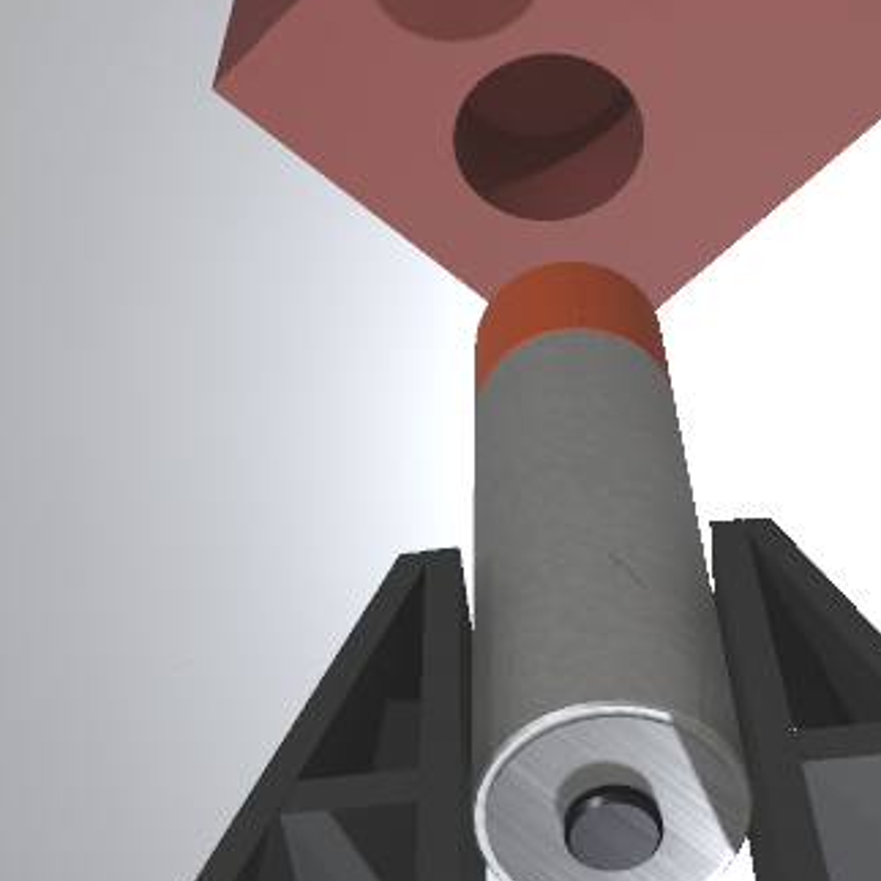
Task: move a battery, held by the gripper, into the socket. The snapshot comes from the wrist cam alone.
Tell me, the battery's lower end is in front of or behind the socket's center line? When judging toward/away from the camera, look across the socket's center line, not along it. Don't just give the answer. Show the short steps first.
Tip at (568, 343), socket at (548, 139)
Gap along the axis ≈ 23.3 mm
Pushed straight in, it lands at (552, 188)
Its miss has a component of 49.2 px away from the viewer
Scale that way ≈ 9.98 px/mm
Offset = 49.2 / 9.98 = 4.9 mm
Answer: Behind

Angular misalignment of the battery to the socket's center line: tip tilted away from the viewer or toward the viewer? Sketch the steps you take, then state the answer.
If it were straight, the battery would be seen about 36° from end-on
It's seen about 29° from end-on
Its rear end leans 36 - 29 = 7° toward the viewer, so its tip points away from the viewer
Answer: Away
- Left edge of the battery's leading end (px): (476, 352)
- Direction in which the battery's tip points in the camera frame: [-0.03, -0.40, 0.92]
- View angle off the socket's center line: 29°
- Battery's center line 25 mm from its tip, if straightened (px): (592, 570)
